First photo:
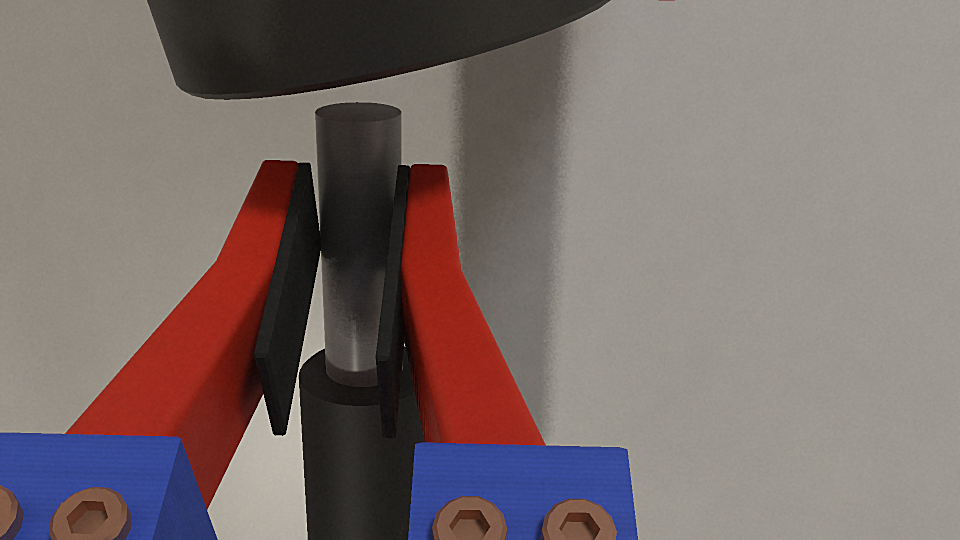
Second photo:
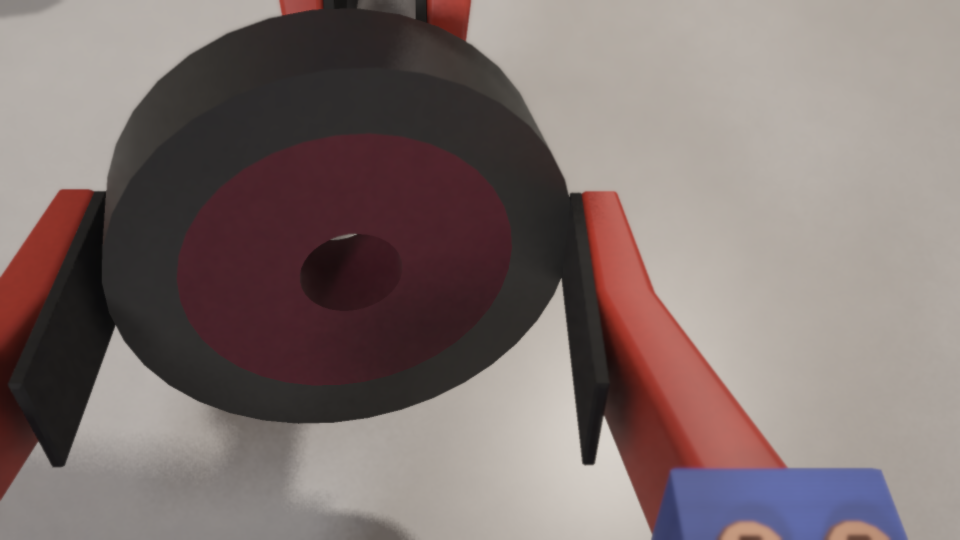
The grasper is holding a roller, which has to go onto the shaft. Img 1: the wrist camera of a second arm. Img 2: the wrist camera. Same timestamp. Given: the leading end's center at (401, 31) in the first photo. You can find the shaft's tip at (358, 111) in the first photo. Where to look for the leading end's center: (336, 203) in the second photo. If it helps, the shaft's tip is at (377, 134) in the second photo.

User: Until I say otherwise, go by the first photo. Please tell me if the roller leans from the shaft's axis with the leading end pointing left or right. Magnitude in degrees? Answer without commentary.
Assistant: Right, 13°

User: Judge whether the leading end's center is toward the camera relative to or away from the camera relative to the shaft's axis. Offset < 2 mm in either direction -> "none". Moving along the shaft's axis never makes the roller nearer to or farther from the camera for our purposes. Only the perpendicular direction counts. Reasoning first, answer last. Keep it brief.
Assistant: The first photo: leading end at (401, 31), shaft at (358, 111)
The second photo: leading end at (336, 203), shaft at (377, 134)
Let g be the gap along the axis, d the offset away from the first photo's camera, and s the offset to the right in the first photo
s ≈ 5.0 mm
In the first photo it looks 9.1 mm out along the axis: 0.97 g + 0.23 d - 0.01 s = 9.1
In the second photo it looks 8.8 mm out along the axis: 0.59 g + 0.78 d + 0.2 s = 8.8
Solving: g = 8.6 mm, d = 3.5 mm
Final answer: Away

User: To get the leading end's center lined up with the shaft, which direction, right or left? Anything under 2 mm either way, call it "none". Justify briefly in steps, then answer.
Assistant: Leading end at (401, 31), shaft at (358, 111)
Gap along the axis ≈ 8.5 mm
Pushed straight on, it lands at (401, 104)
Its miss has a component of 43.4 px right
Scale that way ≈ 8.59 px/mm
Offset = 43.4 / 8.59 = 5.1 mm
Final answer: Left
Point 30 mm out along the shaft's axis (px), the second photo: (357, 309)
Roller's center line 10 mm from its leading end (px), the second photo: (348, 257)
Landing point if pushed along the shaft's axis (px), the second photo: (342, 160)
